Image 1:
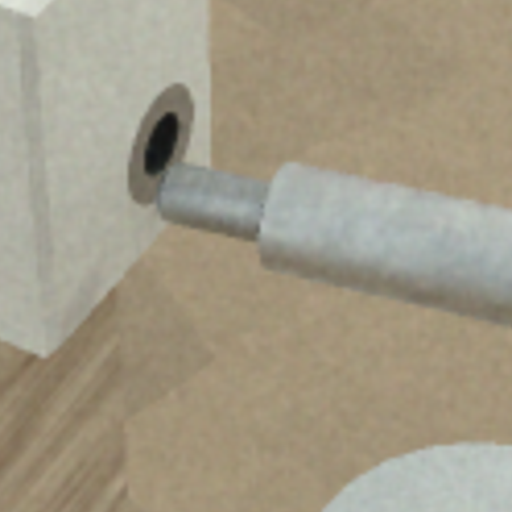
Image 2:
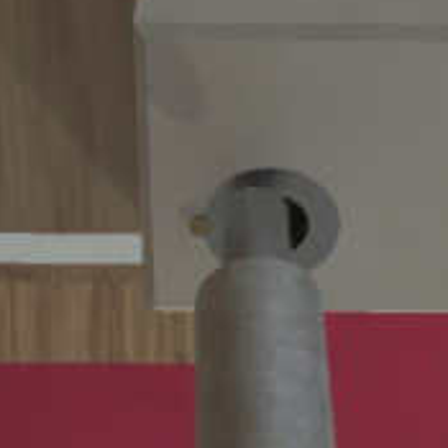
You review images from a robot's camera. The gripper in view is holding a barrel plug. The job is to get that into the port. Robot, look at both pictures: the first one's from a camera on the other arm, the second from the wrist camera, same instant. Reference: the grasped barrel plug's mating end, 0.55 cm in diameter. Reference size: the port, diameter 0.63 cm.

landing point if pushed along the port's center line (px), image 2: [254, 187]
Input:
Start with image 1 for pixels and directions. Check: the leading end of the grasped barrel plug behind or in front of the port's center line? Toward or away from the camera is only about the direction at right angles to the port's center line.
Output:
in front
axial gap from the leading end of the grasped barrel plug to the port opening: 2.6 mm
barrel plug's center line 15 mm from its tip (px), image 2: [260, 342]
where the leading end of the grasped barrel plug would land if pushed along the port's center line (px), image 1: [139, 181]
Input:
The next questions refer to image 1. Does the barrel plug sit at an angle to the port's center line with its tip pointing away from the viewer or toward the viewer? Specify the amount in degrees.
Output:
3 deg toward
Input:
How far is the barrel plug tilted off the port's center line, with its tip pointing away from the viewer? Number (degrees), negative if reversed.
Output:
-3
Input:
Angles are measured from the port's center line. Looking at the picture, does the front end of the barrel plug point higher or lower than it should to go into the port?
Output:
lower
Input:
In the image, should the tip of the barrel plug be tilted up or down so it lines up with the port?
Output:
up
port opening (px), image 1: [161, 144]
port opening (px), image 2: [271, 225]
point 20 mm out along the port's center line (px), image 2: [269, 386]
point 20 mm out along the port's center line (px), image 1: [358, 215]
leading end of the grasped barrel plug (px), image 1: [164, 190]
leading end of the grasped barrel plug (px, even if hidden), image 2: [253, 205]
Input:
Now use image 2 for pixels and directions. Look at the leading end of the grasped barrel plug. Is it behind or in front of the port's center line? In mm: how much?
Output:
3.9 mm in front
